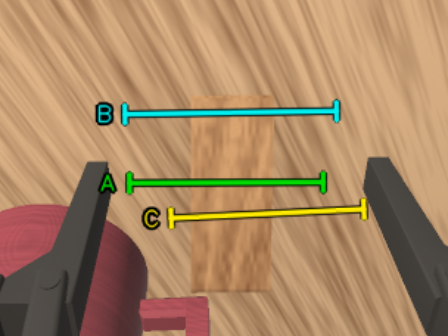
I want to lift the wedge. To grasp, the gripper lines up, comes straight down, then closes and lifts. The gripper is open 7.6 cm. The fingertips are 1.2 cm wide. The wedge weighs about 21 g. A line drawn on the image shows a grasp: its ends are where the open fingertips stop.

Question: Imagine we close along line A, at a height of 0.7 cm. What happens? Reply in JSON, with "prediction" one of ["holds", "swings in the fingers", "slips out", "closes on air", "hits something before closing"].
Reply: {"prediction": "holds"}
